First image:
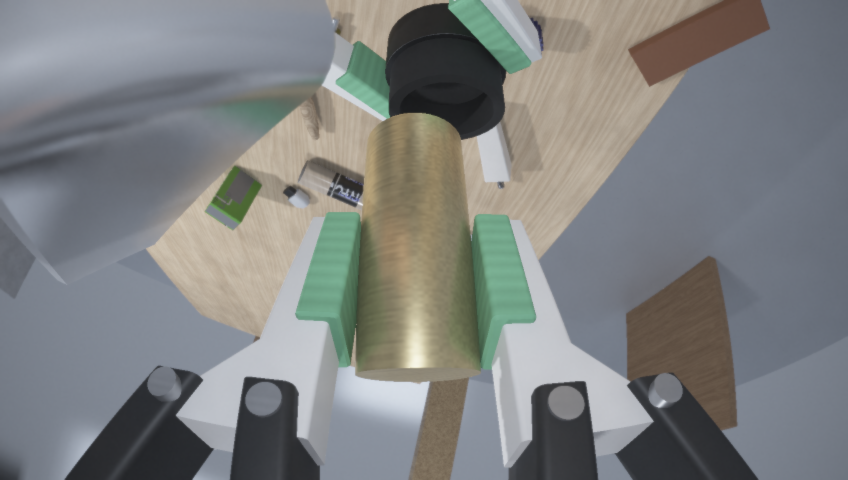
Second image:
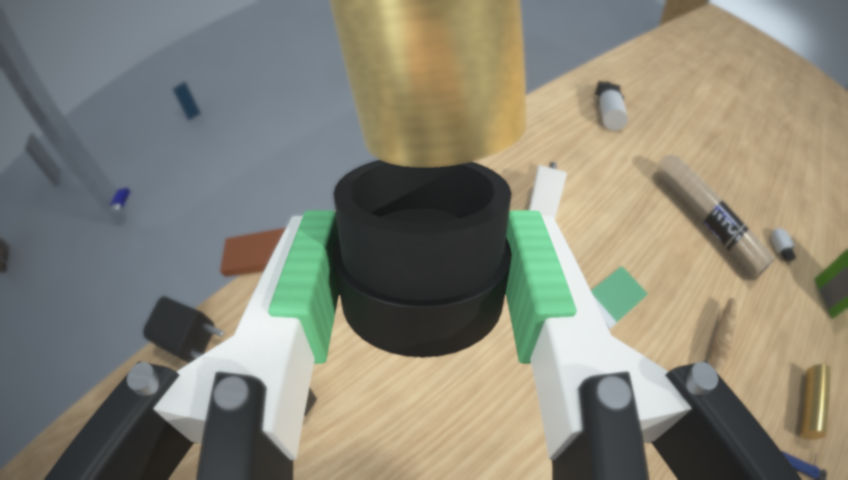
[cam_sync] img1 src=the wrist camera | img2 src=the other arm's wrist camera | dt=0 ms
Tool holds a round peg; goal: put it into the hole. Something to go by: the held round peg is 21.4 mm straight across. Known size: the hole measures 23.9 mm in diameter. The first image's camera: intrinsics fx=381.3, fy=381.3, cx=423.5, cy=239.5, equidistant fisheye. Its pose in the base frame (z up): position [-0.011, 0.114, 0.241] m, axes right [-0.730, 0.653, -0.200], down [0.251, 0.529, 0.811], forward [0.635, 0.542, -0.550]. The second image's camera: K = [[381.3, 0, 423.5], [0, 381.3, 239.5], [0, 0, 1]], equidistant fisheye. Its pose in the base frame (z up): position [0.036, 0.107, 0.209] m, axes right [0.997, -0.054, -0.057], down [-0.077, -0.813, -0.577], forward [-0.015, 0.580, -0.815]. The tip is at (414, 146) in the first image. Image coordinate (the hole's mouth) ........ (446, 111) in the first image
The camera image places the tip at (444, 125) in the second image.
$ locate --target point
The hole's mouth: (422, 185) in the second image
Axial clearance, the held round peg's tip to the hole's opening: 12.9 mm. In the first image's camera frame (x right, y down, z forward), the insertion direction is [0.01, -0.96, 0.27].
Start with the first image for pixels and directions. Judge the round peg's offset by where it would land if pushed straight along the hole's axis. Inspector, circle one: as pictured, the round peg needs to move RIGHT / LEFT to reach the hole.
Right
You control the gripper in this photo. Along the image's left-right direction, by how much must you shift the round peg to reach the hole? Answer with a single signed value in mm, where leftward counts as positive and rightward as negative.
-8 mm
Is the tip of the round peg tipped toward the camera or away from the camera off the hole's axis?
Away
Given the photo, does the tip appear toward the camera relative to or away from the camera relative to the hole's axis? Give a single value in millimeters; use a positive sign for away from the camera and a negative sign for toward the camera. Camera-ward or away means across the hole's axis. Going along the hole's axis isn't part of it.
-5
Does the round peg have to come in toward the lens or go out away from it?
out
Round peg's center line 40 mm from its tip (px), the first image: (417, 321)
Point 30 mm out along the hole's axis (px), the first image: (448, 224)
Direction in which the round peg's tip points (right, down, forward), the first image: [-0.02, -0.89, 0.45]
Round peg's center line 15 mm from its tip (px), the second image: (427, 13)
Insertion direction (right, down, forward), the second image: [0.00, 0.83, 0.55]
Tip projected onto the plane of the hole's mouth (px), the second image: (442, 210)
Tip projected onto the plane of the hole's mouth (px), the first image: (415, 101)
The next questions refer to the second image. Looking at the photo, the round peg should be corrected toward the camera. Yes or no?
No
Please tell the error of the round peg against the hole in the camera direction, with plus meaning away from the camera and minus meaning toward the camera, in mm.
-8 mm
